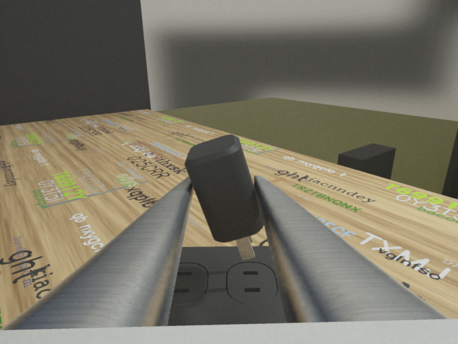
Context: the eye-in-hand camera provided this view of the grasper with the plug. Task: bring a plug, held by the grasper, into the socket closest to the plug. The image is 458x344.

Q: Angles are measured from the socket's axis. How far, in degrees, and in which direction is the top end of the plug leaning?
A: 17° to the left
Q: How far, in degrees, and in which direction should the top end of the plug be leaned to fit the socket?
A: 17° to the right
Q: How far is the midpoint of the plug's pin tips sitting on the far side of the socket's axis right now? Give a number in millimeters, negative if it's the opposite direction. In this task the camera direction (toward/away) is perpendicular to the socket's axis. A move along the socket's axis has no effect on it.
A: 3.5
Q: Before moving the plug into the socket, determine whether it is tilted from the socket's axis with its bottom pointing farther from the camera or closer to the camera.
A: farther
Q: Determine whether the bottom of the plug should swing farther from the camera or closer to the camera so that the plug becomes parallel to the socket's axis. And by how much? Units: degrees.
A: closer, 2 deg
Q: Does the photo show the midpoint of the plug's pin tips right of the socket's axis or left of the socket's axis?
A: left
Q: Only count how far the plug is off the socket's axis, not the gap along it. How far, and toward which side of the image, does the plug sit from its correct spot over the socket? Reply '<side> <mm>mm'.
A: left 1.9mm
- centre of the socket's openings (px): (251, 281)
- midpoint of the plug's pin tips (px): (247, 250)
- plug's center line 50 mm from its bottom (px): (216, 160)
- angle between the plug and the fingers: 89 deg
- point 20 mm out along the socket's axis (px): (251, 247)
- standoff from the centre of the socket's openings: 15.6 mm
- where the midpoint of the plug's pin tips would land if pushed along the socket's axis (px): (247, 276)
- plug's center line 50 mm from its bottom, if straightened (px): (248, 155)
